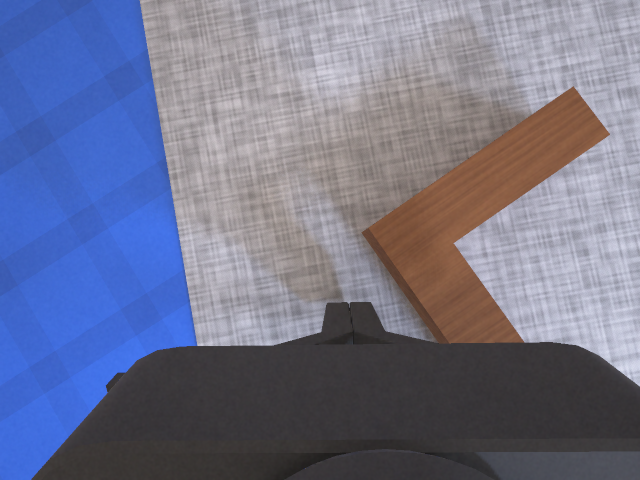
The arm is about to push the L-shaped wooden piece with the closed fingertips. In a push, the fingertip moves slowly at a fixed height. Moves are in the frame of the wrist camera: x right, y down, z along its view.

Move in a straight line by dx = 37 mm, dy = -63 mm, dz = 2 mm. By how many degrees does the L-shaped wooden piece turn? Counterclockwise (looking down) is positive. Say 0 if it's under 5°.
-32
